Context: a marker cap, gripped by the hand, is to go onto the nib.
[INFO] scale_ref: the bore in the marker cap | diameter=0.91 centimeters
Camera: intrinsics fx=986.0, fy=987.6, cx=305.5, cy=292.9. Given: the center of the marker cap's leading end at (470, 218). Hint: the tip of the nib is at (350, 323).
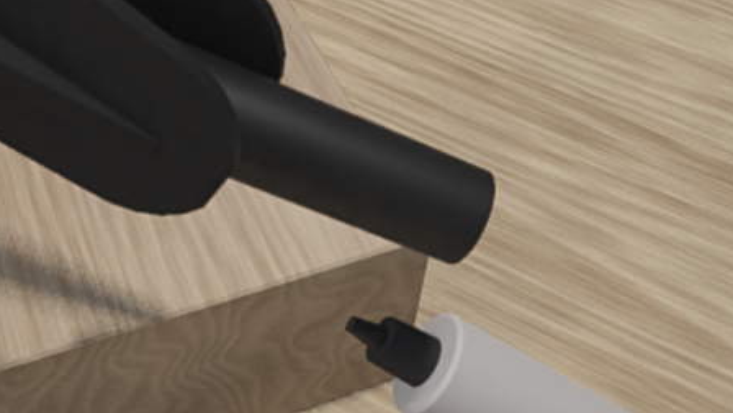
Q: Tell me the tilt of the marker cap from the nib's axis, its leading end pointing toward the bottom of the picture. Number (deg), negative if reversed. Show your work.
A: Leading end at (470, 218)
20 mm back along its center line: (315, 155)
If it were straight, that would be at (330, 134)
The difference has a component of 24.7 px toward the bottom of the picture
At about 9.02 px/mm, that's 24.7 / 9.02 = 2.7 mm
Its tail end leans asin(2.7 / 20) = 8° that way, so its leading end points toward the top of the picture
=> -8
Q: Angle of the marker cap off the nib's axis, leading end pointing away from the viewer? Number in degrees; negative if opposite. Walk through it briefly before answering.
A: If it were straight, the marker cap would be seen about 64° from end-on
It's seen about 69° from end-on
Its tail end leans 69 - 64 = 5° away from the viewer, so its leading end points toward the viewer
=> -5
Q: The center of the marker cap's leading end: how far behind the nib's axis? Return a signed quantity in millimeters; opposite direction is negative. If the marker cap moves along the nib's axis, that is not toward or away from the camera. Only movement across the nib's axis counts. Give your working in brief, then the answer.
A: Leading end at (470, 218), nib at (350, 323)
Gap along the axis ≈ 1.1 mm
Pushed straight on, it lands at (477, 222)
Its miss has a component of 60.8 px toward the viewer
Scale that way ≈ 3.29 px/mm
Offset = 60.8 / 3.29 = 18.5 mm
=> -18.5
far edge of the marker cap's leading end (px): (454, 213)
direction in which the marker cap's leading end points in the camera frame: [0.91, 0.34, 0.23]
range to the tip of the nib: 13.5 cm
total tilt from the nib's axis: 10°
